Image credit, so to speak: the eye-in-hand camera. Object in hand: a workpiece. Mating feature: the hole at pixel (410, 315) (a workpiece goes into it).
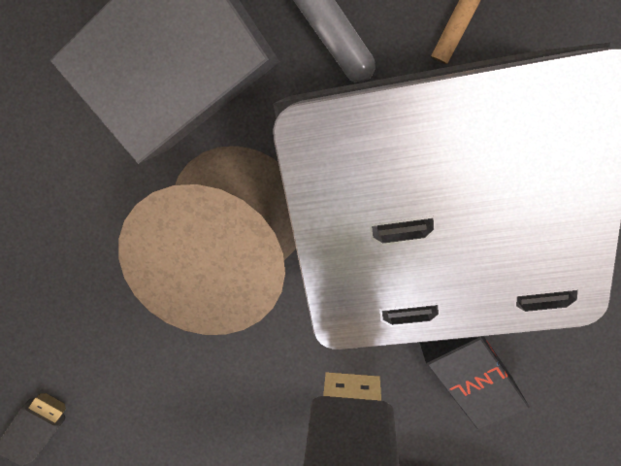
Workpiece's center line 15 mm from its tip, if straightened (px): (354, 429)
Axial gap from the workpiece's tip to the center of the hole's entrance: 7 mm
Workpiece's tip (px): (352, 380)
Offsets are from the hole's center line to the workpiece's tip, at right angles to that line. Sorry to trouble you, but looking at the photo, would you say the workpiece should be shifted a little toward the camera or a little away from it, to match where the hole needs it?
toward
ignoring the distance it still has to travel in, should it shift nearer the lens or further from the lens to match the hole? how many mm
nearer the lens, 13 mm
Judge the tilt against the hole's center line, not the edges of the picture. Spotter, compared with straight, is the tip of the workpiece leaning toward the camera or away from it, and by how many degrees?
Toward the camera, 2°
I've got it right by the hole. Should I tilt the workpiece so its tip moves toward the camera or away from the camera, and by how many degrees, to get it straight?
Tip away from the camera, 2°
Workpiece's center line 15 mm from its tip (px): (351, 430)
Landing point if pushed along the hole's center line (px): (351, 361)
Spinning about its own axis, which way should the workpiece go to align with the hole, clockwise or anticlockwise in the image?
It should go anticlockwise.
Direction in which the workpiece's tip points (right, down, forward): [0.11, -0.42, 0.90]
